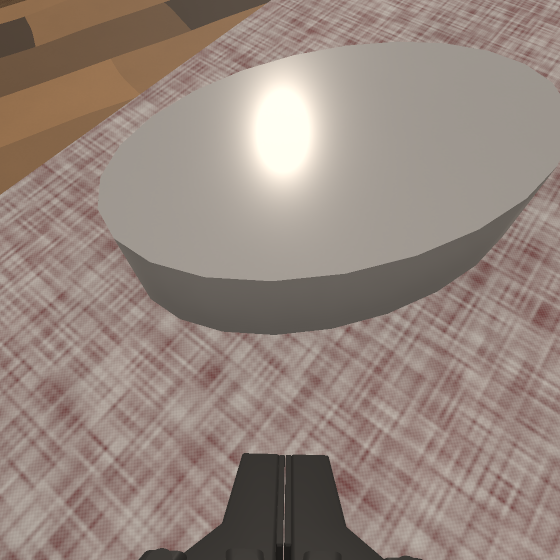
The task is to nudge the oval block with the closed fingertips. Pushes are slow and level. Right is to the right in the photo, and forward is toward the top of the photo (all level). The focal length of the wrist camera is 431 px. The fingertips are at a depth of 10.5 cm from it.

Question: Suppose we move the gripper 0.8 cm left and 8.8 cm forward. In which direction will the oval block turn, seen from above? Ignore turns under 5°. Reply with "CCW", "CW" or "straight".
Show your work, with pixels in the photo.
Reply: The push goes from (285, 469) to (260, 191).
In the photo, it goes mostly up.
The center of mass is at (339, 180). Projected to the push's height, it's at (337, 190).
The push's line passes left of the center of mass.
Pushing up, left of the center of mass, turns it clockwise.
Answer: CW
